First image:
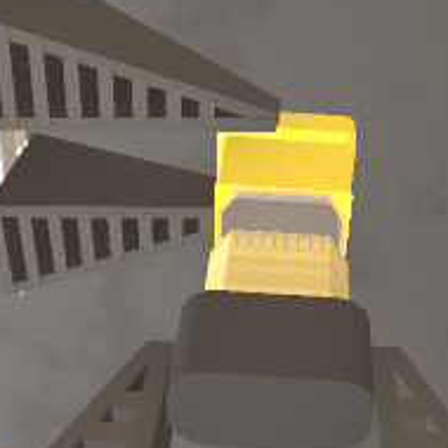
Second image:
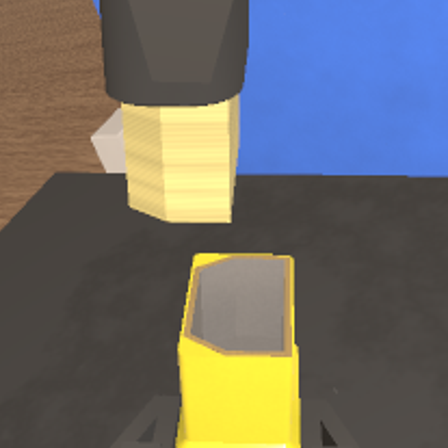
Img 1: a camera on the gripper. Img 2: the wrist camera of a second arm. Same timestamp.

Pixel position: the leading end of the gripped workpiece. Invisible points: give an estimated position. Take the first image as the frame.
(278, 262)

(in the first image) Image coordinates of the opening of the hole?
(281, 222)

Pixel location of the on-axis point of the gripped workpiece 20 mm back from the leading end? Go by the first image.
(273, 346)

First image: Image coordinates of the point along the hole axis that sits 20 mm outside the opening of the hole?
(277, 291)

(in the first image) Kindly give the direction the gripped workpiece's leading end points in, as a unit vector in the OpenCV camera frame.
[0.01, -0.52, 0.86]

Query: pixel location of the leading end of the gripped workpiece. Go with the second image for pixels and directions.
(186, 180)

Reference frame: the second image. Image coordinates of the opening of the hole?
(239, 301)

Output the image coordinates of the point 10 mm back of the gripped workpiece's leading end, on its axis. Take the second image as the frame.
(184, 113)

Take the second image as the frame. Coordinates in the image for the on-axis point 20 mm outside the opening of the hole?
(239, 184)

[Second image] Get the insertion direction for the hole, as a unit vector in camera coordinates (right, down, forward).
[-0.02, 0.88, 0.48]

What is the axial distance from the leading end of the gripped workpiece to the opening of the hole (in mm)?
21 mm

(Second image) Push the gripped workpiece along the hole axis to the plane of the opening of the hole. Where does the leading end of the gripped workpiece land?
(192, 300)

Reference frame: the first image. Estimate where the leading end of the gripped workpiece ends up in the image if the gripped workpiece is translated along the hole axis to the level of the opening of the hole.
(283, 192)

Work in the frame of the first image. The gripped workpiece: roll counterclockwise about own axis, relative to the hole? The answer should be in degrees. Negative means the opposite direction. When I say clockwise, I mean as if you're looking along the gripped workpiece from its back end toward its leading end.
0

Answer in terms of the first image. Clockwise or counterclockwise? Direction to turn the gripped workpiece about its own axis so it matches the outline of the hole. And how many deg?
0°

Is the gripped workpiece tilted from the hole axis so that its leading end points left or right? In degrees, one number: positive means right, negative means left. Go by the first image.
0

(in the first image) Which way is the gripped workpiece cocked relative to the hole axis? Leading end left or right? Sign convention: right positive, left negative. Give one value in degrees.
0

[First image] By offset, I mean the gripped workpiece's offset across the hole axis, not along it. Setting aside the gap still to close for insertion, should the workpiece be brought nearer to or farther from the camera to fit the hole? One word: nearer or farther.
farther

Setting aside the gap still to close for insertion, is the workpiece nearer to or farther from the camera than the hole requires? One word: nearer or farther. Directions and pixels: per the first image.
nearer
